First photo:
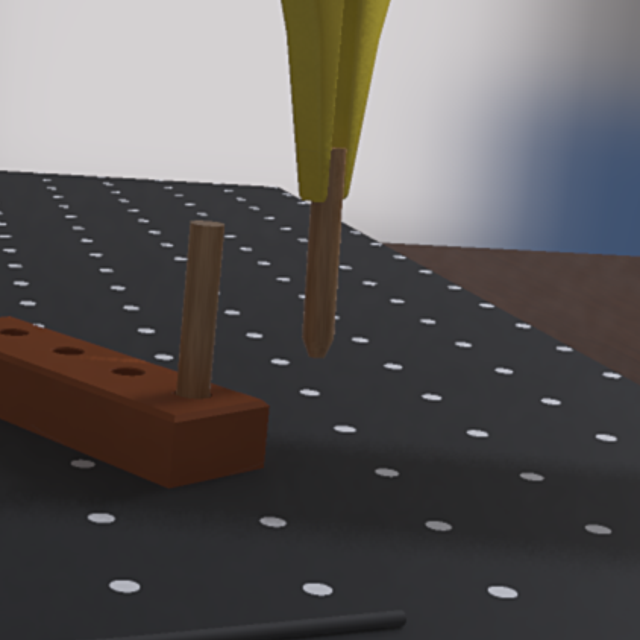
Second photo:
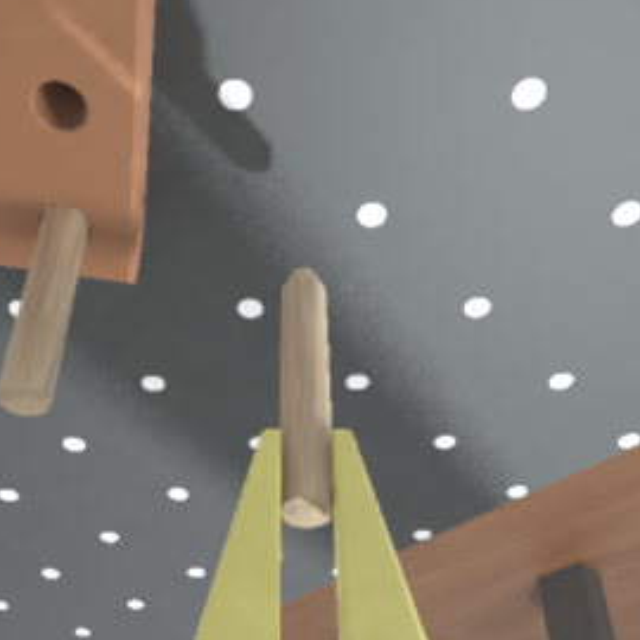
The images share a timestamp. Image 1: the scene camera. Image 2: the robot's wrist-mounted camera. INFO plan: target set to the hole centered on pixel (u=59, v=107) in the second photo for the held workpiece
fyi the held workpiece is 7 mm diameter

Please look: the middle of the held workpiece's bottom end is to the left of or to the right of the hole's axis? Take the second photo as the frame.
Right
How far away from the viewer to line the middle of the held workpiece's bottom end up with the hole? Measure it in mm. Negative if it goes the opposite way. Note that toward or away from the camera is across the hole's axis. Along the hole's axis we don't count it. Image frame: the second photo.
-20.2
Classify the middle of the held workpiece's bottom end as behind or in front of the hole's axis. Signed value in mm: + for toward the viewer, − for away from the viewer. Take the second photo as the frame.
-20.2
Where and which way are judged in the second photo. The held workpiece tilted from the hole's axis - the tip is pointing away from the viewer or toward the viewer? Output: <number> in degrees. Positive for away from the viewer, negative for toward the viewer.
2.5
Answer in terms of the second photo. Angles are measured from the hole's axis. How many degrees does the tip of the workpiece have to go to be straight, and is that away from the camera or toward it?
2.5°, toward the camera
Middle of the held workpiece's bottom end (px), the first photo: [316, 356]
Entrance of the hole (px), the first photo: [127, 371]
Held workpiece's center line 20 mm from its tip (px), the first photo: [322, 267]
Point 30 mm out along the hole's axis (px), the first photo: [137, 233]
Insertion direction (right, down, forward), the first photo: [-0.08, 0.97, 0.21]
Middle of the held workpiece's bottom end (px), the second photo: [303, 276]
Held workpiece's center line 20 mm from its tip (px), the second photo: [304, 365]
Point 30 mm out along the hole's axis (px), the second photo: [18, 254]
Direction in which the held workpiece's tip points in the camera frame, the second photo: [-0.01, -0.80, 0.61]
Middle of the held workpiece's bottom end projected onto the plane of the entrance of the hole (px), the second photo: [303, 259]
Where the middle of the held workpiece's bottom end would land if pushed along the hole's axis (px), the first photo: [314, 373]
